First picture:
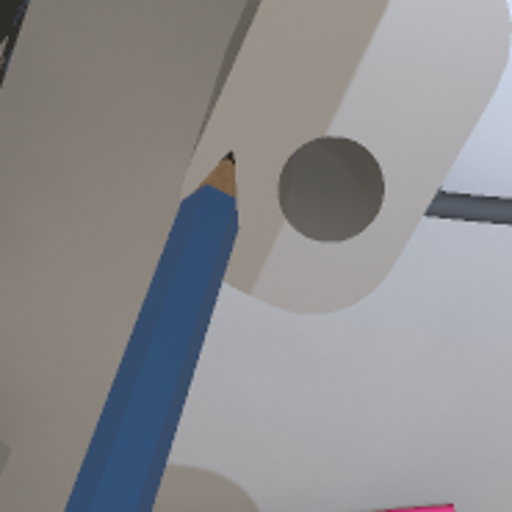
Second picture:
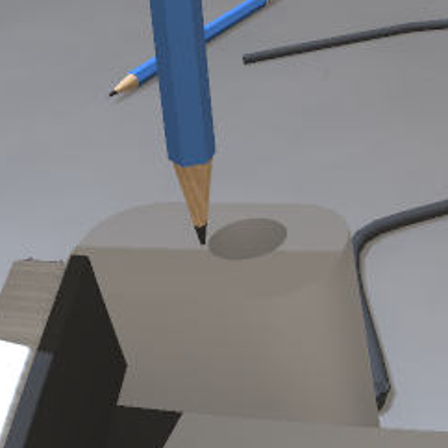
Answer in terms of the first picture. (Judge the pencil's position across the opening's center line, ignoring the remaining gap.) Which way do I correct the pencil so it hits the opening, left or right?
right
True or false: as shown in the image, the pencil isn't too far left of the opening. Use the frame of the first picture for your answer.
False
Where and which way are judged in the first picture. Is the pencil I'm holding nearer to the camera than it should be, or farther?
It's nearer than it should be.
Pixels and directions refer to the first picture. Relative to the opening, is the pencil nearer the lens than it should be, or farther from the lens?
Nearer
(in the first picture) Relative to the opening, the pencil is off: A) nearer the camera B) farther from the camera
A
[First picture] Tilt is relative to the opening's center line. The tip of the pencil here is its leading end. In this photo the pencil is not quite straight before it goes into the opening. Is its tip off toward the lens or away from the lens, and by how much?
Toward the lens, 5°
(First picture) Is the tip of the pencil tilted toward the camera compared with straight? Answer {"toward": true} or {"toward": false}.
{"toward": true}
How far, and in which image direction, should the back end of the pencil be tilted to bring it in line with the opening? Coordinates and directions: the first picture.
3° to the right
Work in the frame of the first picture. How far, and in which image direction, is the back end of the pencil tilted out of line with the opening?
3° to the left
